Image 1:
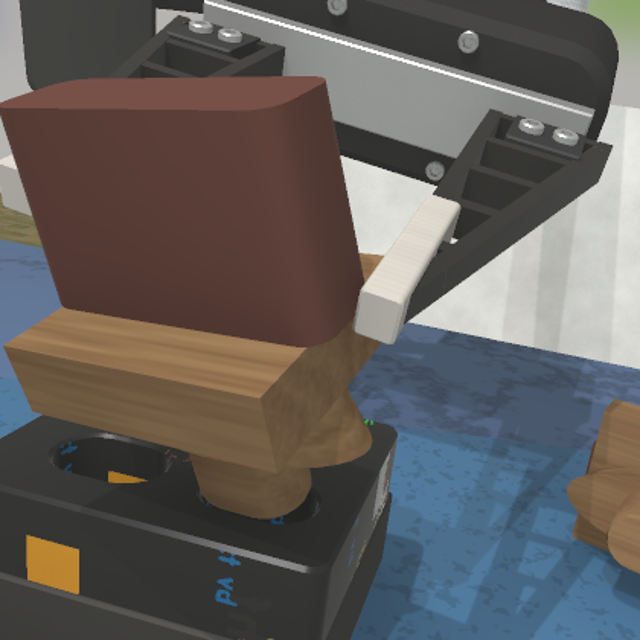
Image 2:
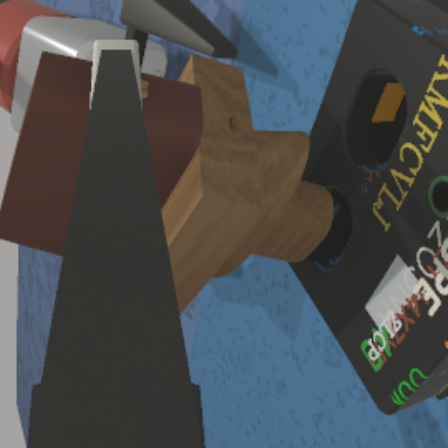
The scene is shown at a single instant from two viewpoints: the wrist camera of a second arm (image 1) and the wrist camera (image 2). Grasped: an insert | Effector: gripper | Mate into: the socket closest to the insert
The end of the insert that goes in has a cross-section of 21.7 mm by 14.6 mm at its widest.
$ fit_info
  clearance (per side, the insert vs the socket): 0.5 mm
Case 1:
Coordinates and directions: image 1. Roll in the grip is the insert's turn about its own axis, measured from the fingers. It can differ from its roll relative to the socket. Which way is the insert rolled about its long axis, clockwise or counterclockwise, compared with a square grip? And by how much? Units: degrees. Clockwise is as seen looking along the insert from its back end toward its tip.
Clockwise, 6 degrees
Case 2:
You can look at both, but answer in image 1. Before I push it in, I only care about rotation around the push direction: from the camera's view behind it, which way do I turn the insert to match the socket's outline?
Counterclockwise
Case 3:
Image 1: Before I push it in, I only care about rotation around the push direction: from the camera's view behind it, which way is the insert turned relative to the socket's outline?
Clockwise
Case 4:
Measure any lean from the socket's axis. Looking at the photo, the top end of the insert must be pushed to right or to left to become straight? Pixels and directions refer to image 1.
right
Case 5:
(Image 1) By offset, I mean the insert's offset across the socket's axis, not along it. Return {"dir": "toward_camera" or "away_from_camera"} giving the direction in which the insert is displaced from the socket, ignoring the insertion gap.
{"dir": "toward_camera"}
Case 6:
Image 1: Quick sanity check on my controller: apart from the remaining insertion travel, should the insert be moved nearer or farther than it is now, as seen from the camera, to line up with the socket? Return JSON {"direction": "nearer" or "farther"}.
{"direction": "farther"}
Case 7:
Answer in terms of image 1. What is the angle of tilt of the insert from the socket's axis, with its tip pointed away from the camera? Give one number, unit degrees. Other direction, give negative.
12
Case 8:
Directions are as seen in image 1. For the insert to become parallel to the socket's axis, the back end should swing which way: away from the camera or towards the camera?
Away
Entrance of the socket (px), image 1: [259, 494]
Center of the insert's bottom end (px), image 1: [256, 486]
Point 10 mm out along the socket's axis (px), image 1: [264, 446]
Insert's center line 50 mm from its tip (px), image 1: [191, 237]
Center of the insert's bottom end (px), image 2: [309, 225]
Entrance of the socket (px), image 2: [323, 230]
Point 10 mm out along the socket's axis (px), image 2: [290, 235]
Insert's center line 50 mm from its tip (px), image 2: [110, 176]
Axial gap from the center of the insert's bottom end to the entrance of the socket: 3 mm
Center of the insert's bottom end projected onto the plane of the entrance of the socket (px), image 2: [318, 224]
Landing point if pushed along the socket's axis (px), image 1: [255, 500]
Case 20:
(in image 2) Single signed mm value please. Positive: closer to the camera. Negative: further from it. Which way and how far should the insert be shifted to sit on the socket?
2
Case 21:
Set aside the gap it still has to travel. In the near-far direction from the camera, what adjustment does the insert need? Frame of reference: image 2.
Move it nearer the camera.
